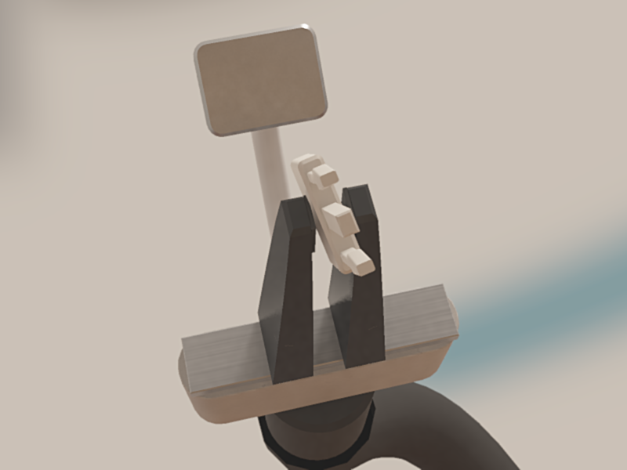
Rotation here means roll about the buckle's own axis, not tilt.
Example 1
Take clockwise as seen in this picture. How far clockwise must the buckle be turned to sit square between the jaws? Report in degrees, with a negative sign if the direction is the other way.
+12
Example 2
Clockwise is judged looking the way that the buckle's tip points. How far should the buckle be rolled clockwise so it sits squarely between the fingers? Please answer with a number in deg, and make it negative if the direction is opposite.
-12
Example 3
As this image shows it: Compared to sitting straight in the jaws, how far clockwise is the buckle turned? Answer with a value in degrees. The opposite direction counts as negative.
-12
